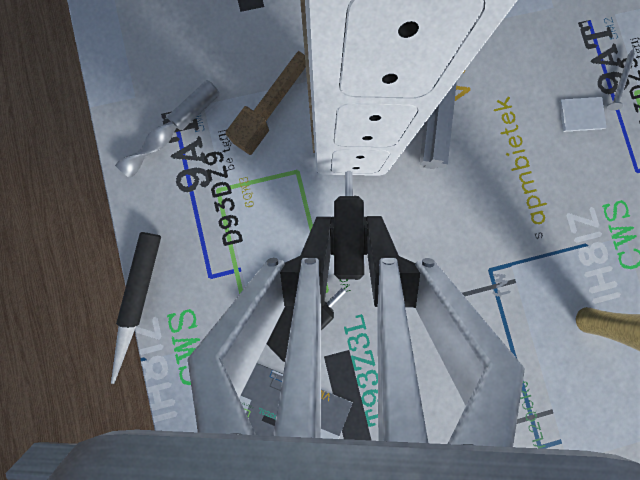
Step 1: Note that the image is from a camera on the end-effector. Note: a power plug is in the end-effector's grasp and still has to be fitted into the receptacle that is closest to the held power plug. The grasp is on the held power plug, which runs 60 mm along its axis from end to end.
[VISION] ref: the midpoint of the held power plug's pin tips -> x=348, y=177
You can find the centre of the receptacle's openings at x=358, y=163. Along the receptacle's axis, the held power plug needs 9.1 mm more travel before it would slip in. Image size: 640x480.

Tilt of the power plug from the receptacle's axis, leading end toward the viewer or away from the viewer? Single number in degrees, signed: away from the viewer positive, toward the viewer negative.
2.3
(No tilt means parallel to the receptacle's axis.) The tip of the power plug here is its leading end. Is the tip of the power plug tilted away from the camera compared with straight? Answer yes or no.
yes
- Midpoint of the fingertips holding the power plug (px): x=348, y=229
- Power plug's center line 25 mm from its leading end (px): x=348, y=218
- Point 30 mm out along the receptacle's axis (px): x=358, y=212
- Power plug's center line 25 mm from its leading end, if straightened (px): x=348, y=218
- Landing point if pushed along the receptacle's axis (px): x=348, y=162
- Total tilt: 2.4 degrees
